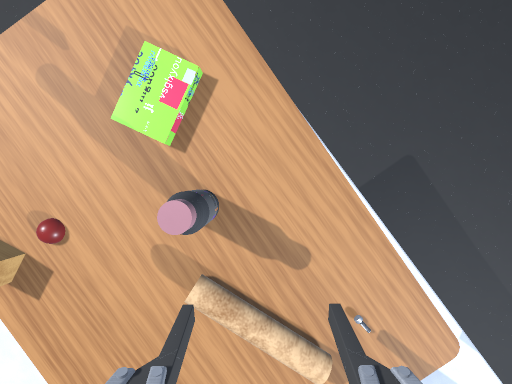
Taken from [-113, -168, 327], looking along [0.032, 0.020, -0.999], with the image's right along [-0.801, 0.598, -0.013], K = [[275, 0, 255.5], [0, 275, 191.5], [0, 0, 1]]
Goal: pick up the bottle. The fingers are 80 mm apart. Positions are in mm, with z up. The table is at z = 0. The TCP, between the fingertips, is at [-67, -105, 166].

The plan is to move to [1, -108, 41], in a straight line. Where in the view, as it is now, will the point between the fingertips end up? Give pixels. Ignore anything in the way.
[207, 291]

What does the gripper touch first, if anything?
Nothing

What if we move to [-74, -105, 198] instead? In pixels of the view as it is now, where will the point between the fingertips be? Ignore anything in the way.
[273, 335]

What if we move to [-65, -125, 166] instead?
[238, 288]
